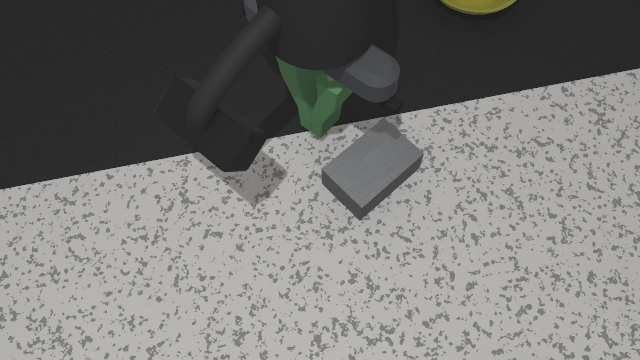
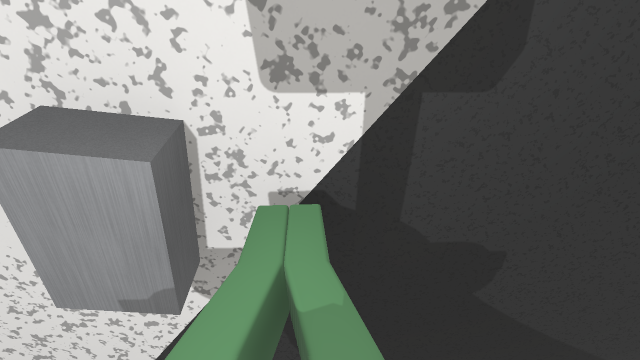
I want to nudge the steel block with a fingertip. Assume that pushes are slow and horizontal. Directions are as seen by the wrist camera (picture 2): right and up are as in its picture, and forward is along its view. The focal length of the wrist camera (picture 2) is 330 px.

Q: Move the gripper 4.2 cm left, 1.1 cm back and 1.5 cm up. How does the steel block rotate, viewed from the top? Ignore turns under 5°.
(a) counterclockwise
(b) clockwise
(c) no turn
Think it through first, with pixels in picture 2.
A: The push goes from (291, 232) to (148, 187).
In picture 2, it goes mostly left.
The center of mass is at (116, 219).
The push's line passes above the center of mass.
Pushing left, above the center of mass, turns it counterclockwise.
Answer: a

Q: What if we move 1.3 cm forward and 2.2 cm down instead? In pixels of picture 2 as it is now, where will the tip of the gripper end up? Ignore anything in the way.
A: (294, 285)
